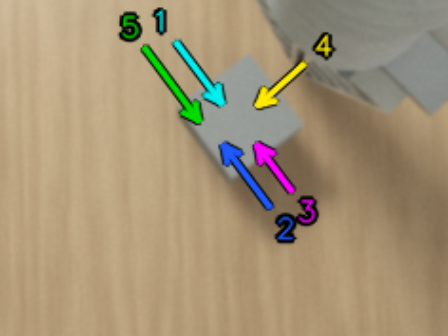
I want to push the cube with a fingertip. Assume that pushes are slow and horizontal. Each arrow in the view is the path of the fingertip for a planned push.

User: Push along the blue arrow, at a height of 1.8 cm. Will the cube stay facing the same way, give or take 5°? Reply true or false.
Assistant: false
